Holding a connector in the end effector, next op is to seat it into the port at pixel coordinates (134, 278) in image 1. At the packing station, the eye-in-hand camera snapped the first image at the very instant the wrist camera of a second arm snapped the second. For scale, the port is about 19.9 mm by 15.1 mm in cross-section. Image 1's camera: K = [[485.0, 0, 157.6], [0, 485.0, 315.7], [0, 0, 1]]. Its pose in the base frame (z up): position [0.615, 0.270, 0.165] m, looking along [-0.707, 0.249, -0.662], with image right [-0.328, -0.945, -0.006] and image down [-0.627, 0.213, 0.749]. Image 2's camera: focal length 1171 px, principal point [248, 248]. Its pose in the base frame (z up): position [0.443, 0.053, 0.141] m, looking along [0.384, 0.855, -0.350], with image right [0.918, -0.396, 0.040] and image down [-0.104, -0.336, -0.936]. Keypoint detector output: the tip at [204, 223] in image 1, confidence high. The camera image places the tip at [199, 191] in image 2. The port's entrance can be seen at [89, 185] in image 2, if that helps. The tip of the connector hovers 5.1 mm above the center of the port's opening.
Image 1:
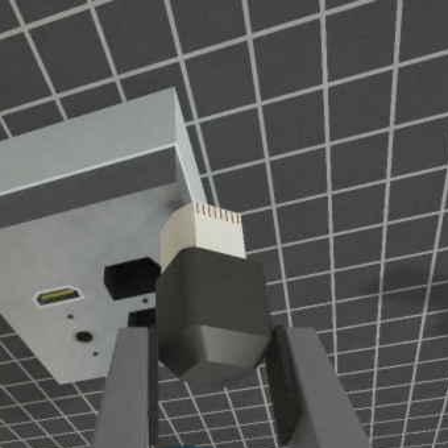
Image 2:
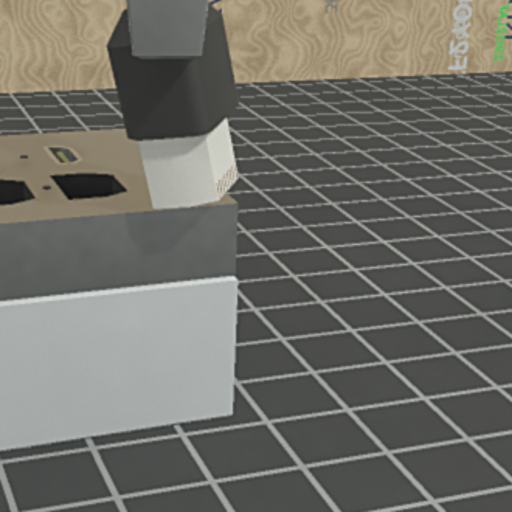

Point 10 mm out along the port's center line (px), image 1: [133, 302]
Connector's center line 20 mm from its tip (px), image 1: [209, 287]
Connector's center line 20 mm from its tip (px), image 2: [181, 106]
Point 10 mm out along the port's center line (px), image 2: [89, 144]
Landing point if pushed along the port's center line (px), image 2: [198, 213]
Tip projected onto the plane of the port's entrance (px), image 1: [203, 212]

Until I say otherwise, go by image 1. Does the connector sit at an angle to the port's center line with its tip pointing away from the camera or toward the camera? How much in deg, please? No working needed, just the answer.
13° toward

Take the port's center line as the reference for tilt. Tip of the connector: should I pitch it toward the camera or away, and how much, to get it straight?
Away, 13°

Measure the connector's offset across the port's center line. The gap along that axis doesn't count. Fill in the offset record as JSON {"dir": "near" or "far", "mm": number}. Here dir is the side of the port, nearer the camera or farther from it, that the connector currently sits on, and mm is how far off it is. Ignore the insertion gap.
{"dir": "near", "mm": 24.9}

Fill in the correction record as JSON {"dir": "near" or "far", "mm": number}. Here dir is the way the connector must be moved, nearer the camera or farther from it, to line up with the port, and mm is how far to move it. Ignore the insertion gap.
{"dir": "far", "mm": 24.9}

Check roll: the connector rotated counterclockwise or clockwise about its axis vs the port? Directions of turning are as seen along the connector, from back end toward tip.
Clockwise

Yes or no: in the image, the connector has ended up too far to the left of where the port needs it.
No

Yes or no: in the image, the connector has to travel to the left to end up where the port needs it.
Yes

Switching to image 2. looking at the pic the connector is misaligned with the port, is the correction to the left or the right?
to the left
